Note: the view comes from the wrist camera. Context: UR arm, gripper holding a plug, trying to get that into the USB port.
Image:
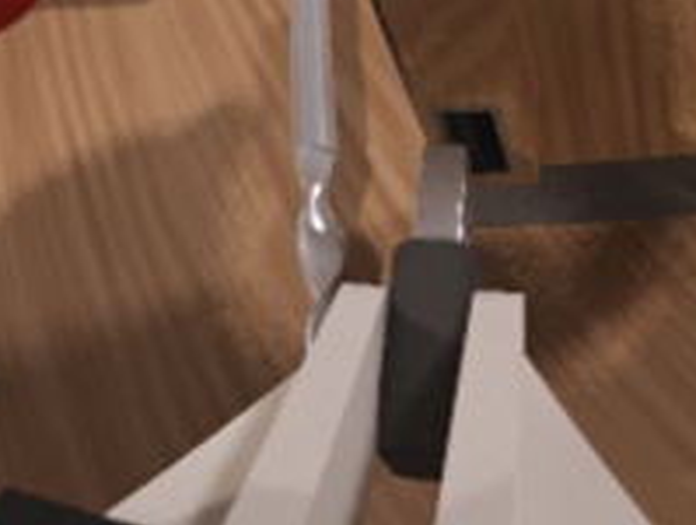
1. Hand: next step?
Twist the plug 7 degrees anticlockwise, as seen from its back end. Shift the plug 2.6 mm to the right and 3.1 mm nearer to the camera. Then slide it straight in.

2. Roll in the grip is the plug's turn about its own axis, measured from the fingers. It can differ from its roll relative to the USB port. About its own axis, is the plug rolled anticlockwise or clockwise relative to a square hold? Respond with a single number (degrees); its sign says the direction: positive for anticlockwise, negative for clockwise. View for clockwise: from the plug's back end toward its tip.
0

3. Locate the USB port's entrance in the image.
(477, 144)

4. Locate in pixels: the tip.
(450, 172)

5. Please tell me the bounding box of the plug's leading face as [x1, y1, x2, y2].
[423, 142, 475, 199]

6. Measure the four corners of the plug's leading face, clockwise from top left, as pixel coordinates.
(423, 142), (467, 144), (475, 199), (434, 197)

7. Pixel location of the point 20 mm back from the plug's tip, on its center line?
(435, 344)

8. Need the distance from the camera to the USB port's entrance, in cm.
9.9 cm

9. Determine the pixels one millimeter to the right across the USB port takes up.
9.6

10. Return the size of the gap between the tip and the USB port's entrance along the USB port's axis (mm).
2.0

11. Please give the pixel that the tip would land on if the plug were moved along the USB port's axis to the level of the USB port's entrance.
(451, 156)

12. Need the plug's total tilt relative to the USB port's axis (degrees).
0
